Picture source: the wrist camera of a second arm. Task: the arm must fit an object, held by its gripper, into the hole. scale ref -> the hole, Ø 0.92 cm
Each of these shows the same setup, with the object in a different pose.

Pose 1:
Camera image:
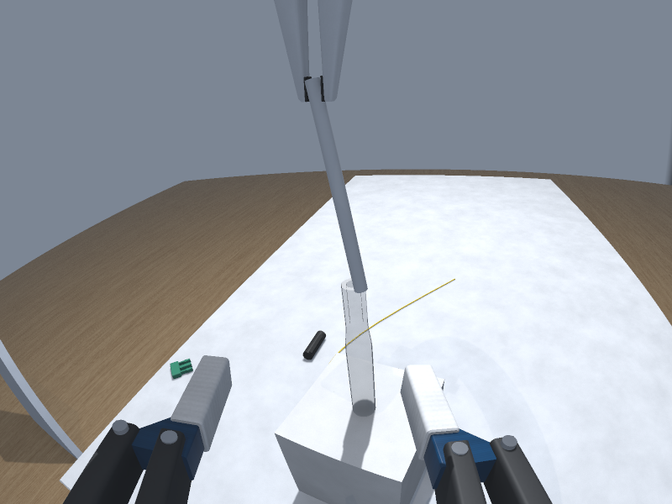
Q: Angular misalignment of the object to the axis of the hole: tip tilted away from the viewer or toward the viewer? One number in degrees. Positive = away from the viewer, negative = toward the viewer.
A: -5.6
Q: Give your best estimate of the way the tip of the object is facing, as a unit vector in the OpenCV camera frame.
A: [0.22, 0.92, 0.33]

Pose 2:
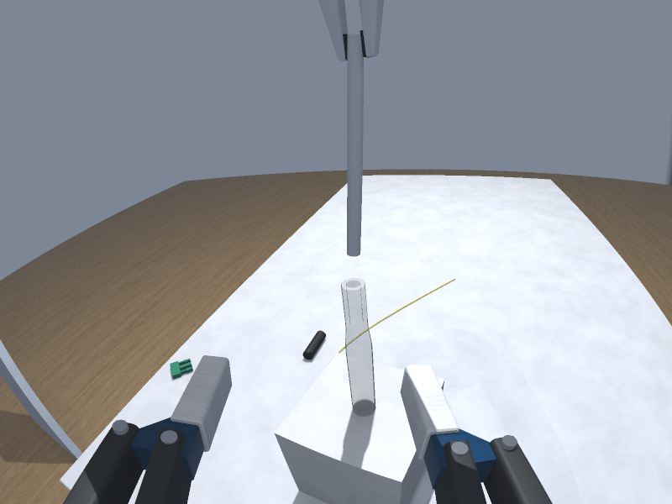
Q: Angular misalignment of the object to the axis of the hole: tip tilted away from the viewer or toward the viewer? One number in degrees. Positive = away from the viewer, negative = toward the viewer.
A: +3.6
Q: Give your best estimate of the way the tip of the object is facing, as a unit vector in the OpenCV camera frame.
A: [0.01, 0.88, 0.48]

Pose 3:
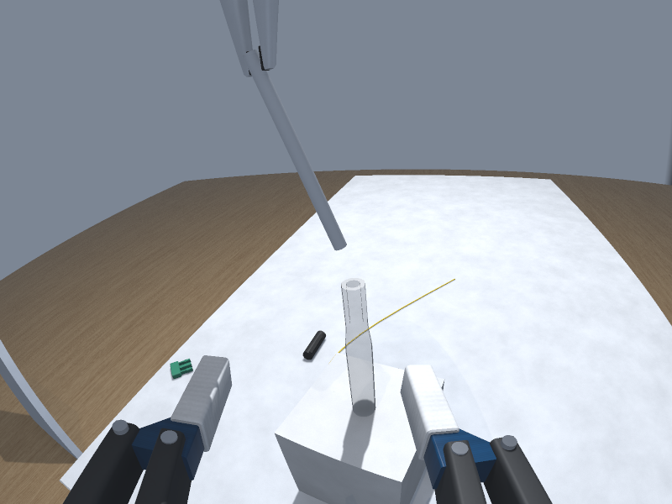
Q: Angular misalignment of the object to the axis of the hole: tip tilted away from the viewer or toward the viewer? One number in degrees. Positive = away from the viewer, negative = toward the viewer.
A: +0.7
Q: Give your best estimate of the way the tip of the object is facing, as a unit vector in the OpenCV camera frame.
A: [0.39, 0.82, 0.41]

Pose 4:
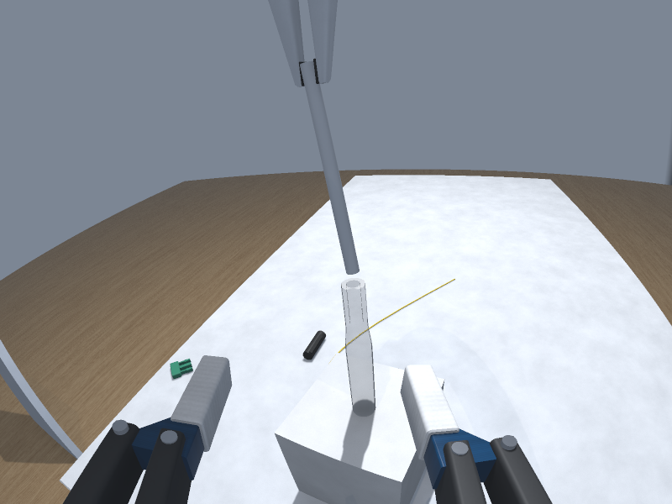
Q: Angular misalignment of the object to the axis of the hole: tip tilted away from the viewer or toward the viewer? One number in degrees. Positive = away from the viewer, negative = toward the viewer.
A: -4.1
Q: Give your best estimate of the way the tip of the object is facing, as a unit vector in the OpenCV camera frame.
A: [0.21, 0.91, 0.35]

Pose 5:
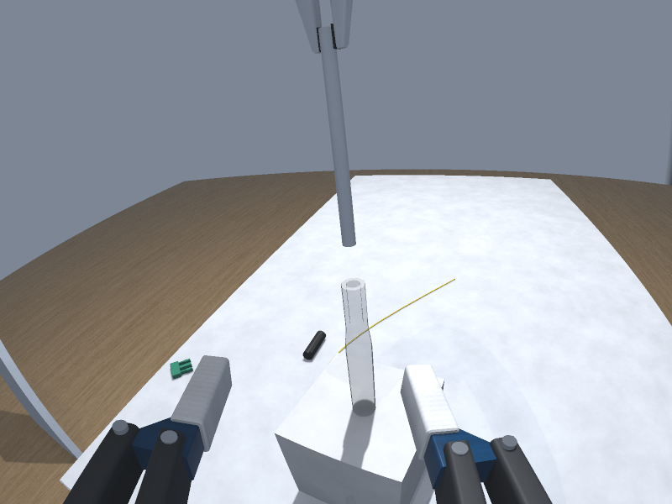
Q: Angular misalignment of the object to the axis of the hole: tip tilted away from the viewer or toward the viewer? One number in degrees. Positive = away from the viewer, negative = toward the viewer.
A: 0.0
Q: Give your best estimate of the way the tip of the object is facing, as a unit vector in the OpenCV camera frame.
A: [0.10, 0.90, 0.43]

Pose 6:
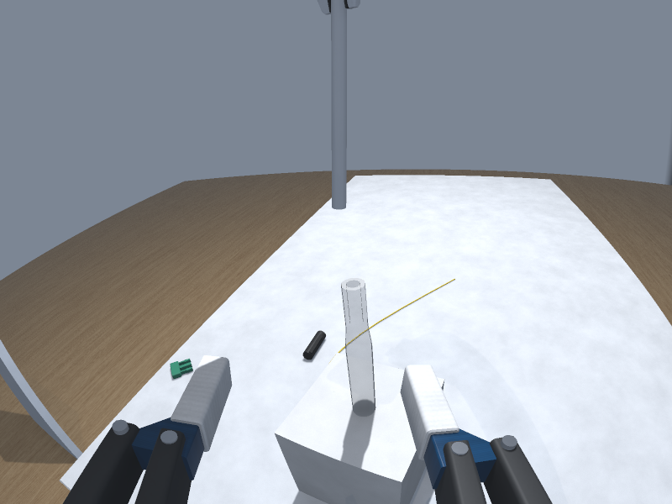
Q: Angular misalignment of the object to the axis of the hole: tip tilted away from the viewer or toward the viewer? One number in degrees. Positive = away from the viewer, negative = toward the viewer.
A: +0.7
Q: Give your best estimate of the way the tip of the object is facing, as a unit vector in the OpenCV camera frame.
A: [0.00, 0.90, 0.44]

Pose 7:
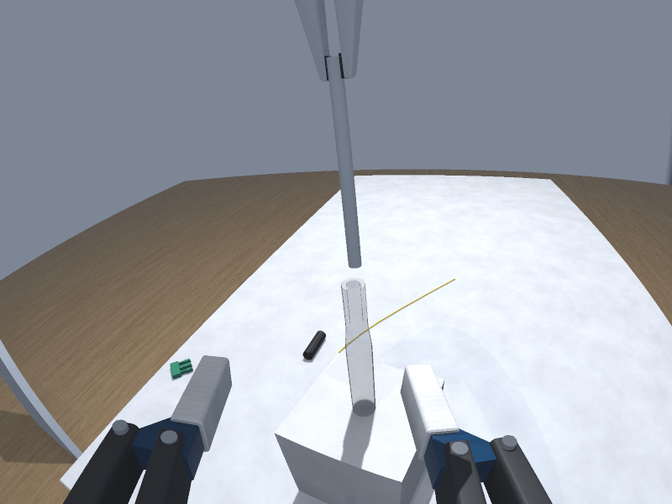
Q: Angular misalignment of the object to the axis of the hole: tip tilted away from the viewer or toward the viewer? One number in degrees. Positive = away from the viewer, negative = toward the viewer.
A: 0.0
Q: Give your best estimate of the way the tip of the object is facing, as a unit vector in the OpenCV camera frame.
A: [0.10, 0.90, 0.43]

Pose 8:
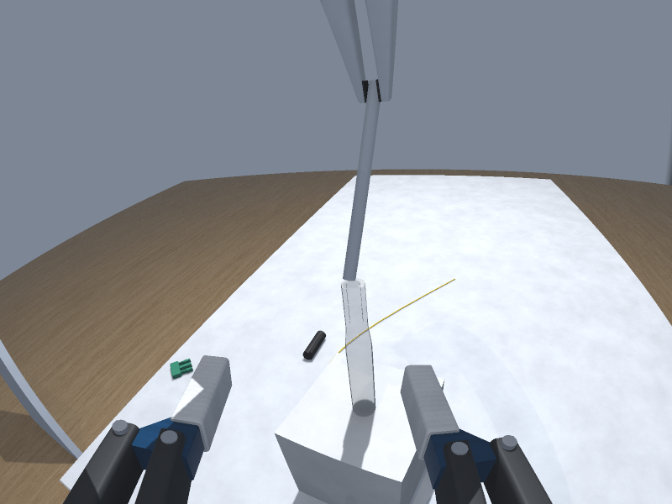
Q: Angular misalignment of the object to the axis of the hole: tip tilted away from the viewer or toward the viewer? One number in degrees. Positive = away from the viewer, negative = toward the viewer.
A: -13.5
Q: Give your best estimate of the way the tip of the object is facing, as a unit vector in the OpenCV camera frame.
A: [-0.13, 0.97, 0.20]
